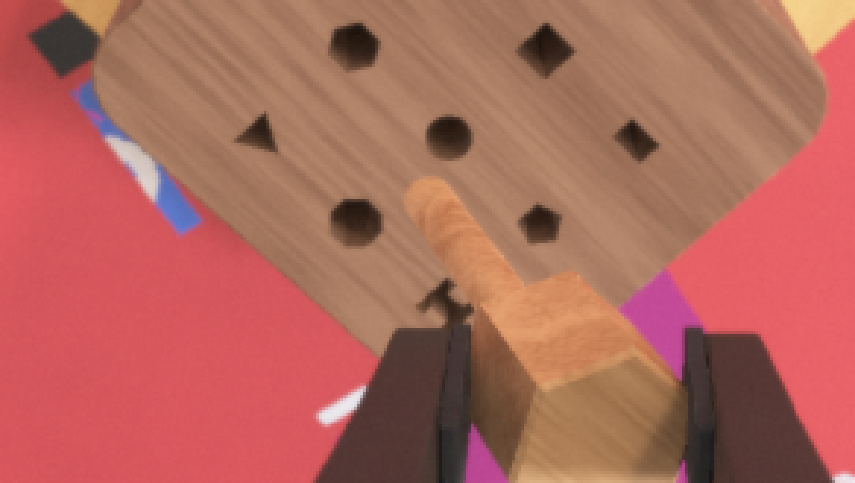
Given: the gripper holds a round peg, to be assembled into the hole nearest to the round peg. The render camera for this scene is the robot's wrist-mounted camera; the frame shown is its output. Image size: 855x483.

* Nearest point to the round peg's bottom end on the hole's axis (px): [451, 225]
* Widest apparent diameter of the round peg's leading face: 49 px
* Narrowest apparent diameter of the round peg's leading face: 43 px

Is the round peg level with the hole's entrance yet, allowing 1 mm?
No
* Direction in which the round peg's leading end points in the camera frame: [-0.33, -0.31, 0.89]
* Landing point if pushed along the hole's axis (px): [428, 114]
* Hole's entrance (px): [449, 138]

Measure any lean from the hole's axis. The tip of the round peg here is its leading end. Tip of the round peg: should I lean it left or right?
Right.
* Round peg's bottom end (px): [427, 199]

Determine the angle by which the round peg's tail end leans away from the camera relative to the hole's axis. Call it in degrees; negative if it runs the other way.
-1

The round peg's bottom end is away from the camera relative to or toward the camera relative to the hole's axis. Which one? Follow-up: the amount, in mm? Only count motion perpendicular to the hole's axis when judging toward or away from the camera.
3.0 mm toward

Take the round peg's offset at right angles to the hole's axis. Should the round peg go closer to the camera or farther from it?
Farther
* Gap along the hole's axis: 24.2 mm
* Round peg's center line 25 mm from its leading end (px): [501, 300]
